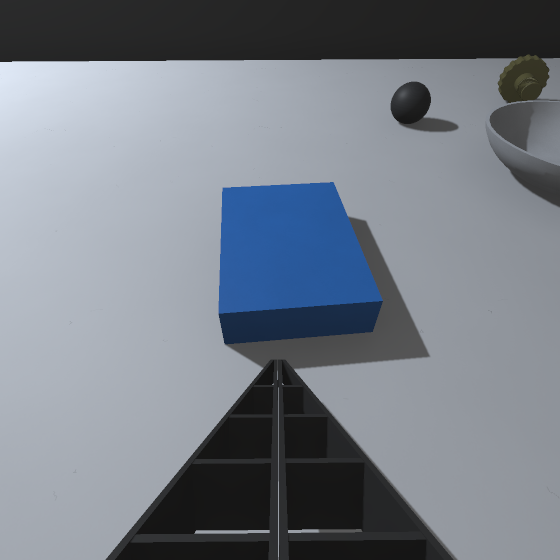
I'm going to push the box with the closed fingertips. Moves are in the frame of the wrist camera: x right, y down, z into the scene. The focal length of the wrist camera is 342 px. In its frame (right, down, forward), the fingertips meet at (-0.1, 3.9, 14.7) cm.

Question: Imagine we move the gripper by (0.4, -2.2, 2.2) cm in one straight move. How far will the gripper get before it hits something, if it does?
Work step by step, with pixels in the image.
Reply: Path of the gripper's tip: (277, 370) to (285, 313)
Height above the table: 1.3 cm to 1.3 cm
After 2.3 cm, a finger hits the box at (277, 318).
Answer: About 2.3 cm

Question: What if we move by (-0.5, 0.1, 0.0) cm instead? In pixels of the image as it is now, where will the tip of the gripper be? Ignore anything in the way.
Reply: (266, 372)

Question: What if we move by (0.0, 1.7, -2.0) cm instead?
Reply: (277, 428)

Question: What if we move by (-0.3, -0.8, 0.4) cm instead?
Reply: (272, 349)

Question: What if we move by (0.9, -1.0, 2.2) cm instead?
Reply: (296, 339)

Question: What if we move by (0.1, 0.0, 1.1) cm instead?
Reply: (279, 364)
